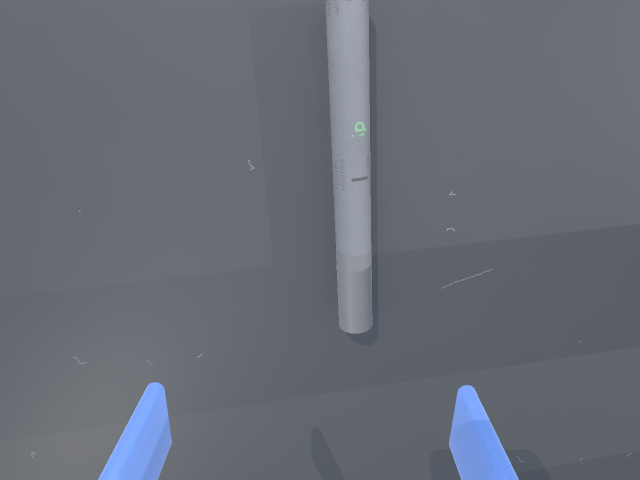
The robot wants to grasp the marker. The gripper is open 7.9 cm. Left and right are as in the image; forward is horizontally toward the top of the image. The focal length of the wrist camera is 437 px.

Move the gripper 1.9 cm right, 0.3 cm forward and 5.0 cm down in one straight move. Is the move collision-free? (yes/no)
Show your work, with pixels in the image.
Path of the gripper's tip: (311, 413) to (362, 310)
Height above the table: 9.6 cm to 4.6 cm
Nothing is in the way.
Answer: yes
